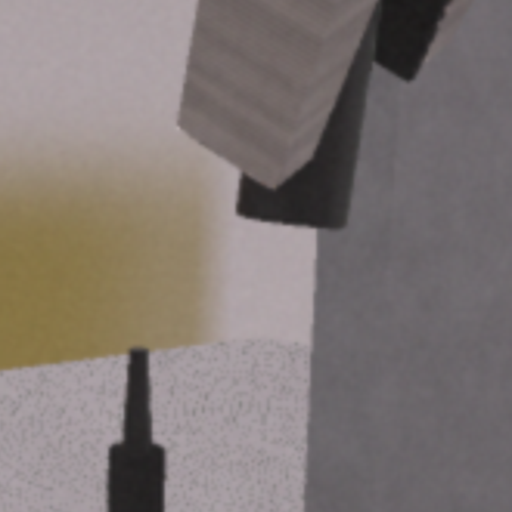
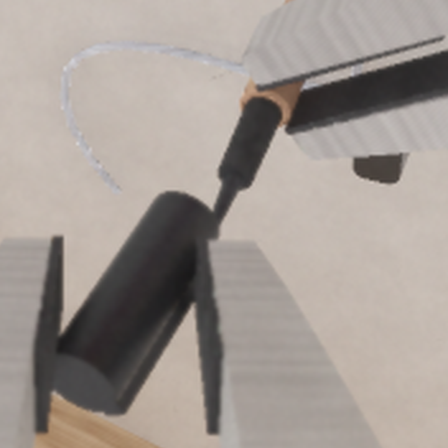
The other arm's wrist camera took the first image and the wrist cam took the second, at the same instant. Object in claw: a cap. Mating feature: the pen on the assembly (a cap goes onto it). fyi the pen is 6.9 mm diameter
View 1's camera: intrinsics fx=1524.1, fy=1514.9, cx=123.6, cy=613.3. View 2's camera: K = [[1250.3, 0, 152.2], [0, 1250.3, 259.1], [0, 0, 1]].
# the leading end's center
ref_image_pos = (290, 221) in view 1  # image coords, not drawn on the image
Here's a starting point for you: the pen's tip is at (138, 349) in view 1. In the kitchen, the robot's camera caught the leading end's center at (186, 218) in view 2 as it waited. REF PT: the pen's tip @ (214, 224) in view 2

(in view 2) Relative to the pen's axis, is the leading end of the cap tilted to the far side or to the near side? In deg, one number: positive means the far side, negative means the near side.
+1
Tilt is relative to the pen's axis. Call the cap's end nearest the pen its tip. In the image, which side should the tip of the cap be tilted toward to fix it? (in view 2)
Left
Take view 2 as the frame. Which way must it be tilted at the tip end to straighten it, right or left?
left
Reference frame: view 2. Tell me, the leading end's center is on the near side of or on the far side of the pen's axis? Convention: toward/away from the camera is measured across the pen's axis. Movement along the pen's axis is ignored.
near side
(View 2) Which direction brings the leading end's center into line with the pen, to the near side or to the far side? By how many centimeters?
1.73 cm to the far side
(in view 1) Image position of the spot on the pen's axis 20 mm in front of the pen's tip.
(142, 155)
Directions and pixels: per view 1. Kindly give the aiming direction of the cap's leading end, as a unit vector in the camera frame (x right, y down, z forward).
[-0.11, 0.94, 0.32]
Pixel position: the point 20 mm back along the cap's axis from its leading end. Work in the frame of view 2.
(122, 316)
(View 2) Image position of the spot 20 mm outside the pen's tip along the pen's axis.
(172, 318)
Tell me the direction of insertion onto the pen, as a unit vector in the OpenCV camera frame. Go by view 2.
[0.34, -0.73, 0.59]
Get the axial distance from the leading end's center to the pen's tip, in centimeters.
1.51
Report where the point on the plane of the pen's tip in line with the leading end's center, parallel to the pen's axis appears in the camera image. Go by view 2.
(219, 147)
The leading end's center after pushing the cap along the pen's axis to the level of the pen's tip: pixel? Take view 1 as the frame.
(281, 375)
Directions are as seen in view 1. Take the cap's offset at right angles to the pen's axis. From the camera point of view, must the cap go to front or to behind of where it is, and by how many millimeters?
To behind, 9.8 mm
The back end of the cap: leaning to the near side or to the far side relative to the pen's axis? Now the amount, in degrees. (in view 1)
4 deg to the far side
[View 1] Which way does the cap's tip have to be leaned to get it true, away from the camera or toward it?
Away
